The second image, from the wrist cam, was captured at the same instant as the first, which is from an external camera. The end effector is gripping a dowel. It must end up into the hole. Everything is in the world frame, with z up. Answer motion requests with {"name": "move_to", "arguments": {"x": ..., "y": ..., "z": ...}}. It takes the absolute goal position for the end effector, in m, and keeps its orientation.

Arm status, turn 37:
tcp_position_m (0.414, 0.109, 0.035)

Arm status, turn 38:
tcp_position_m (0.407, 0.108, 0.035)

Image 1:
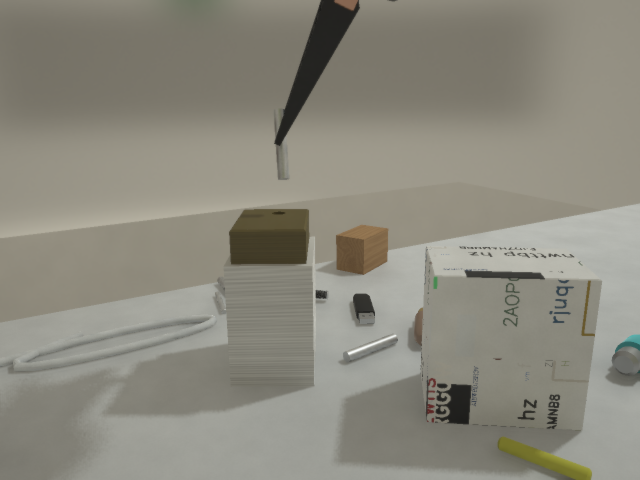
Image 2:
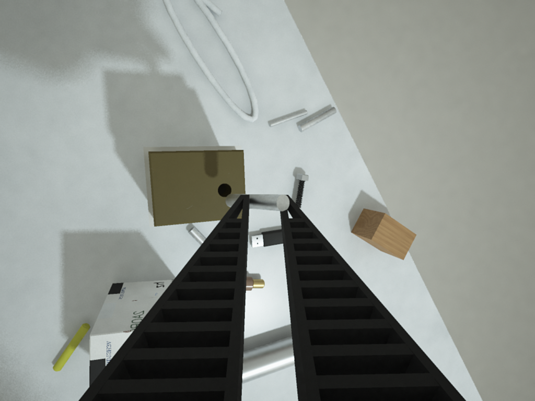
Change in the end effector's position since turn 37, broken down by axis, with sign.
(-0.007, -0.001, 0.000)
